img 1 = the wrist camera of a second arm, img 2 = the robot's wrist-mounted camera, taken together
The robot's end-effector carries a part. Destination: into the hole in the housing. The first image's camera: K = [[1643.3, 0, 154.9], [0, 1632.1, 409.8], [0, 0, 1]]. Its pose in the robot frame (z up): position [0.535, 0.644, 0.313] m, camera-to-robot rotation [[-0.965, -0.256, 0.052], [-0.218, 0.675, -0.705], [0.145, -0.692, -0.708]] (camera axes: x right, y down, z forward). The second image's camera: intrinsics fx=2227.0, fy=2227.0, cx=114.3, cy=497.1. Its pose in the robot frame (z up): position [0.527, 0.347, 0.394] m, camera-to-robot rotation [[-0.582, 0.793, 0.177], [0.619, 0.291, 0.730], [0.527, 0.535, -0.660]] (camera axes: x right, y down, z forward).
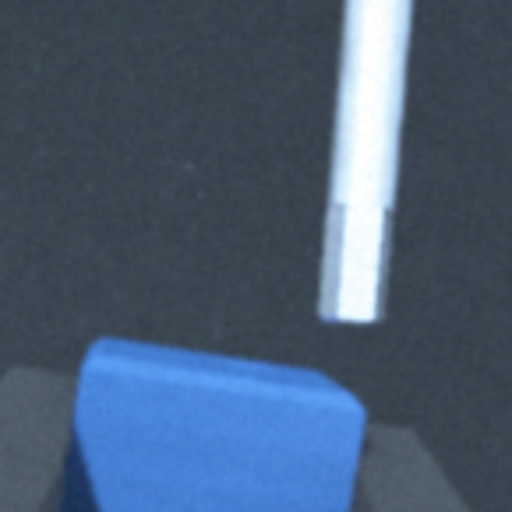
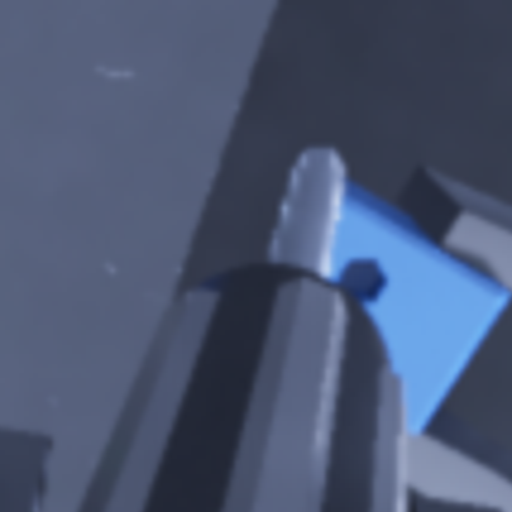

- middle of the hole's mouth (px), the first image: (247,366)
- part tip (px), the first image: (350,322)
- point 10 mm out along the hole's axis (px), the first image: (269,242)
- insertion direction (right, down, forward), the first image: [-0.16, 0.98, 0.10]
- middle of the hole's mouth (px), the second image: (361,281)
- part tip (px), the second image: (319,169)
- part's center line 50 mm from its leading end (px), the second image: (295,275)
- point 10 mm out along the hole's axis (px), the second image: (367,299)
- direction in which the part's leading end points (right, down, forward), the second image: [0.13, -0.33, 0.93]
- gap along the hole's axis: 4.4 mm
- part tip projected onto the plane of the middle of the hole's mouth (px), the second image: (317,163)
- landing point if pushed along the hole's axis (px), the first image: (342,372)
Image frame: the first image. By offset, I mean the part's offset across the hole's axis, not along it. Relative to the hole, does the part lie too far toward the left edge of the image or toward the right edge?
It lies too far toward the right edge.
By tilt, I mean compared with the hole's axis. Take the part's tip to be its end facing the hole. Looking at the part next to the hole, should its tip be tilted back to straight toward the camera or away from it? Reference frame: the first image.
Its tip should be tilted back away from the camera.
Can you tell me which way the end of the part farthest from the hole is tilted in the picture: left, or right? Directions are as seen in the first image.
Left
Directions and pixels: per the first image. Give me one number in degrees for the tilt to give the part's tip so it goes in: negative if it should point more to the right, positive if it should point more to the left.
+5°
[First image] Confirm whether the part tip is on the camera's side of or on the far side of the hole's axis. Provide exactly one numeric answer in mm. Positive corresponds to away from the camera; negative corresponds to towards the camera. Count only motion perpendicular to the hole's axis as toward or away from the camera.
12.6
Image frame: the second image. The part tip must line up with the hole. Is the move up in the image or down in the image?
down
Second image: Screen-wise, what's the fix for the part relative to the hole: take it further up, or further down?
Take it further down on the screen.
